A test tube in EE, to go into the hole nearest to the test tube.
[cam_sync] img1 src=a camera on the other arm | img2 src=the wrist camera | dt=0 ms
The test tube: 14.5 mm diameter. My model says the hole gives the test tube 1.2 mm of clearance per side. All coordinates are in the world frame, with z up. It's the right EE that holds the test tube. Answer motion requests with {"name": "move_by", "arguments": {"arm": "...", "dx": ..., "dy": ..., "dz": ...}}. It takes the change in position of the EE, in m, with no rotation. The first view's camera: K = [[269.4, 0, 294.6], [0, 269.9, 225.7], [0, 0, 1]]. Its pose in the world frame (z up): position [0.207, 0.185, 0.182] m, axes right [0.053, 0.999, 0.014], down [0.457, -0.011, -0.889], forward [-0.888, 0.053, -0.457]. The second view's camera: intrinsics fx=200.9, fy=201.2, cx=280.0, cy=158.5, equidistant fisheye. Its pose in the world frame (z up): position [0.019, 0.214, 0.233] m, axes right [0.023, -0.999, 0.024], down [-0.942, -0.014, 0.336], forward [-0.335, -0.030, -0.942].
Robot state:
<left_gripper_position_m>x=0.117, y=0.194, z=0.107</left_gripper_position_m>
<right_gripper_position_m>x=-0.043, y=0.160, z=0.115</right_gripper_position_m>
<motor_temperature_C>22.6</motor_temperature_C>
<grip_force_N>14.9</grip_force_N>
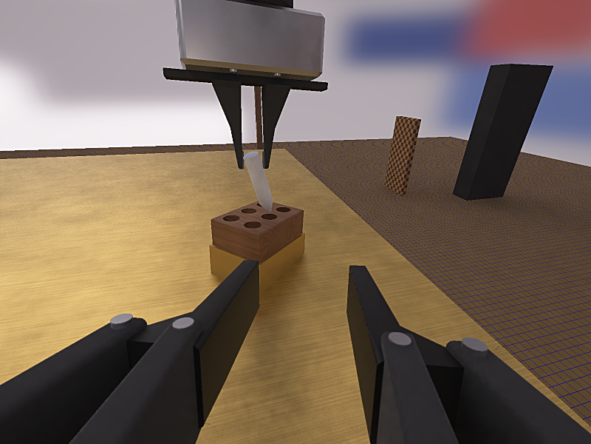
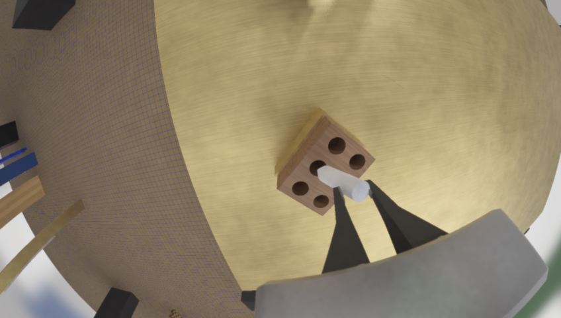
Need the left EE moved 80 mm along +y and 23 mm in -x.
{"name": "move_by", "arguments": {"arm": "left", "dx": -0.023, "dy": 0.080, "dz": 0.000}}

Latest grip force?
14.9 N

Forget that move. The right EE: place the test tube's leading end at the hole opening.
{"name": "move_by", "arguments": {"arm": "right", "dx": 0.000, "dy": 0.000, "dz": -0.006}}
